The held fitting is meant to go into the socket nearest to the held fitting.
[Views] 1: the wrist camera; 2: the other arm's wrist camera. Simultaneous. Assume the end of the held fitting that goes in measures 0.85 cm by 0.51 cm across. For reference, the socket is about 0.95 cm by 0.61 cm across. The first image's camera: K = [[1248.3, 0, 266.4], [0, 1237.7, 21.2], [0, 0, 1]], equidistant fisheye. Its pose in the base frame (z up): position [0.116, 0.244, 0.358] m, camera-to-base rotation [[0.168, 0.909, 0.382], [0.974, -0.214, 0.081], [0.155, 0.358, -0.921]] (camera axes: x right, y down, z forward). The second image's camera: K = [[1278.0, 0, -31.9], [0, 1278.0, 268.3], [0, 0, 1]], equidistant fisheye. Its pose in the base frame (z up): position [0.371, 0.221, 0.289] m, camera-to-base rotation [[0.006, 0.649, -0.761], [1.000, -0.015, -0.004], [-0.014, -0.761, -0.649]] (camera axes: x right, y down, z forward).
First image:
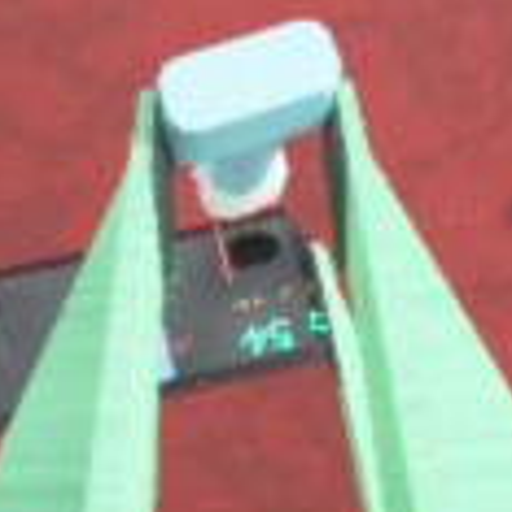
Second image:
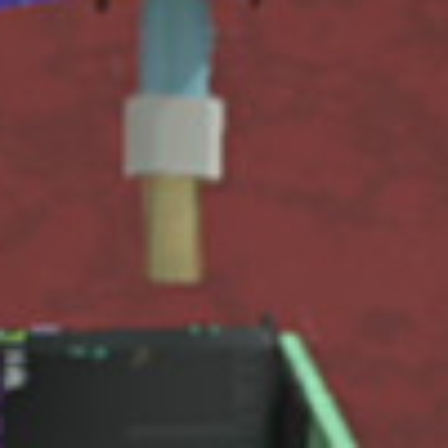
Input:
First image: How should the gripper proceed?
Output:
Tilt the held fitting's rear end 3 degrees left, pivoting on its tip. Twist it 6 degrees clockwise, as seen from its rear end. Move the held fitting 3 mm right and 7 mm down in the image. Then guide it straight in.
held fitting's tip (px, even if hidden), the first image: [236, 203]
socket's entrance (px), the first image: [252, 249]
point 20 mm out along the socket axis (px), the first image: [250, 229]
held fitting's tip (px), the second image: [169, 282]
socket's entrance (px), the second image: [185, 326]
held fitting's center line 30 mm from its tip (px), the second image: [173, 82]
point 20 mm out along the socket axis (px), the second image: [182, 186]
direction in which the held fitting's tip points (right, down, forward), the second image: [-0.03, 1.00, -0.03]
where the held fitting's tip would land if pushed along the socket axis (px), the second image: [170, 325]
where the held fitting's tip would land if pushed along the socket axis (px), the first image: [237, 210]

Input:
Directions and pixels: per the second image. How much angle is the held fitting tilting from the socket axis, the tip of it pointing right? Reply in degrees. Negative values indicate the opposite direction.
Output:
-3

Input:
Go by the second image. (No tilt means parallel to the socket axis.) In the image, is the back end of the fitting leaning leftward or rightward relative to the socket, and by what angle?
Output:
Rightward, 3°
